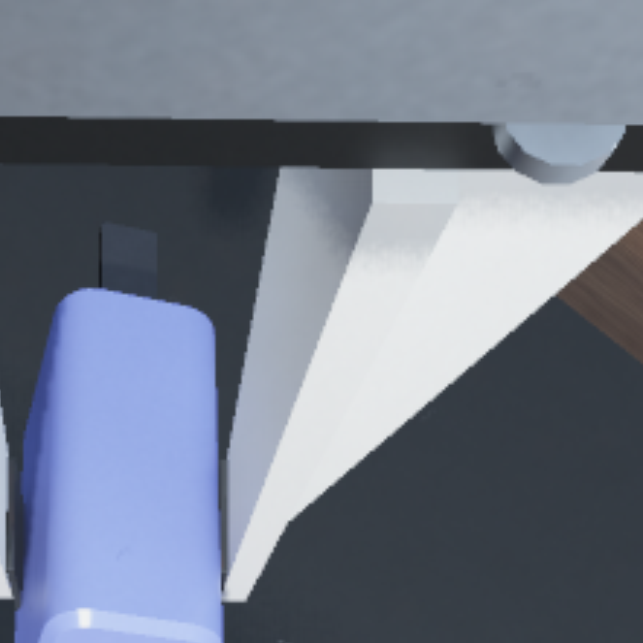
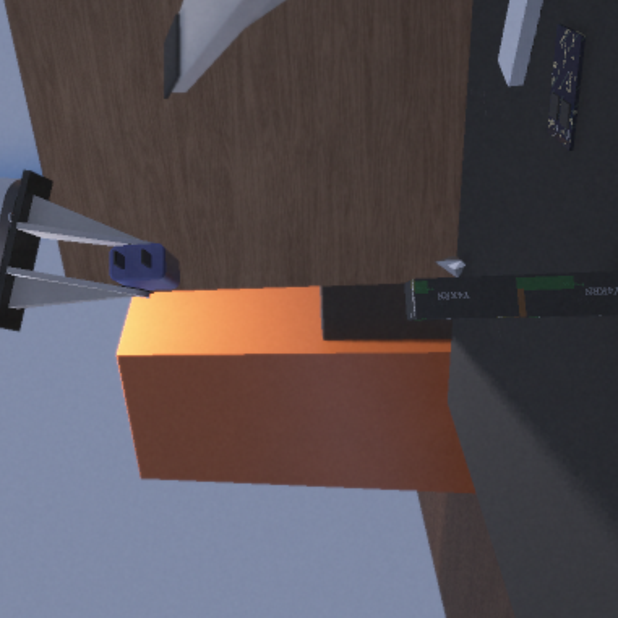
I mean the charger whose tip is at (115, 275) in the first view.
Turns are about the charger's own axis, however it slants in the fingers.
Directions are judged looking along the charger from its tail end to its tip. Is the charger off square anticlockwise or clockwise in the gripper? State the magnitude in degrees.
Clockwise, 13.0°
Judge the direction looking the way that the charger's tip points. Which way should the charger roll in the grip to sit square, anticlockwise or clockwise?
Anticlockwise
